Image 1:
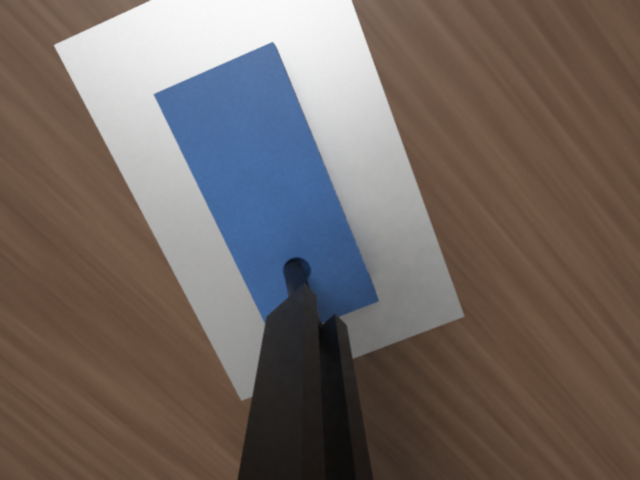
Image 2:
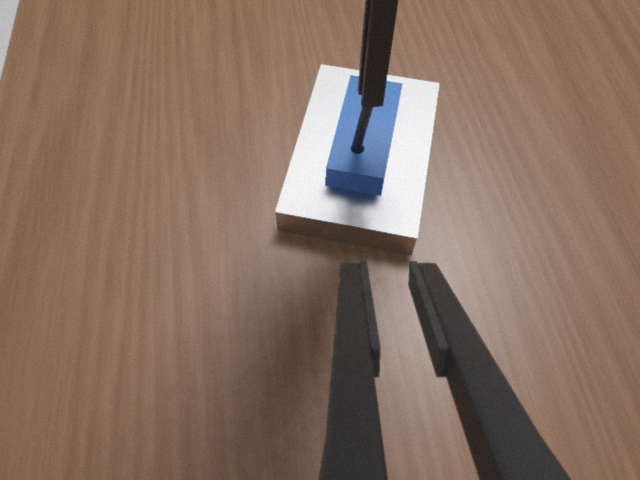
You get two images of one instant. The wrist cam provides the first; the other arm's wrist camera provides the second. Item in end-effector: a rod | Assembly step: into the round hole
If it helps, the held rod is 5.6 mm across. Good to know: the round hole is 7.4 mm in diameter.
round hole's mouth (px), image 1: (296, 270)
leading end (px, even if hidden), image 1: (293, 271)
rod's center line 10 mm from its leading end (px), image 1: (296, 281)
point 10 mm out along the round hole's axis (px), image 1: (296, 283)
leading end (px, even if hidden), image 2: (356, 147)
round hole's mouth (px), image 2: (357, 148)
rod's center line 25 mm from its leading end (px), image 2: (365, 115)
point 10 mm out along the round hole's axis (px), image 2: (358, 136)
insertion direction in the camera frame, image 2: [-0.02, 0.52, 0.85]
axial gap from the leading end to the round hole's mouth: 0.4 mm
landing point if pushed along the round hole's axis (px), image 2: (356, 147)
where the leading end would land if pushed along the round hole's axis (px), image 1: (293, 270)
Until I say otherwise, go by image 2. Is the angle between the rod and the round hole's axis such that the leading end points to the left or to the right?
left
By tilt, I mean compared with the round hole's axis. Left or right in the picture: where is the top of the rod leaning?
Right
